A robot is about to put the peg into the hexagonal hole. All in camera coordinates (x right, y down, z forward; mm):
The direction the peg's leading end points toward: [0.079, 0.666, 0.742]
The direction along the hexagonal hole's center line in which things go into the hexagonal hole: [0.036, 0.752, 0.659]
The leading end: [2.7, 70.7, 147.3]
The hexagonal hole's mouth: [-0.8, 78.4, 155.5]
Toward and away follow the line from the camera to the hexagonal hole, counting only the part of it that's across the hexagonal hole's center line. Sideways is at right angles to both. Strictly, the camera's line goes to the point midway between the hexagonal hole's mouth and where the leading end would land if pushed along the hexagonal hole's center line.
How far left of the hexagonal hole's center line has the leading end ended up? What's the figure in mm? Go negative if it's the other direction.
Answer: -3.9
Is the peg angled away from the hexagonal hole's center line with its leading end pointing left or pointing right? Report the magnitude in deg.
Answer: 3° right
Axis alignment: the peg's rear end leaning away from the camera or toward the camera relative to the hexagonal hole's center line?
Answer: toward
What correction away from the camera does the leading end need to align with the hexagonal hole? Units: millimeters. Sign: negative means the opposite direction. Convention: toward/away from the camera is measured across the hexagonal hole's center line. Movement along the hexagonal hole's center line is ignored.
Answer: 1.4
